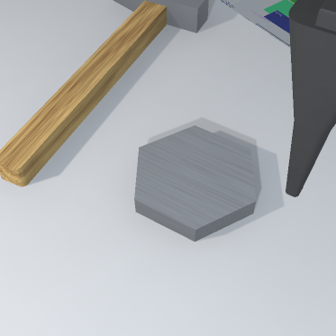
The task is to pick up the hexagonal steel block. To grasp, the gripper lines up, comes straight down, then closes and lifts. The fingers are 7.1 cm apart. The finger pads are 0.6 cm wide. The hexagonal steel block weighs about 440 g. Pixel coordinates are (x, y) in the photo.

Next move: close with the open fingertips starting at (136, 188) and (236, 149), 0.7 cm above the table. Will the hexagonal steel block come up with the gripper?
No
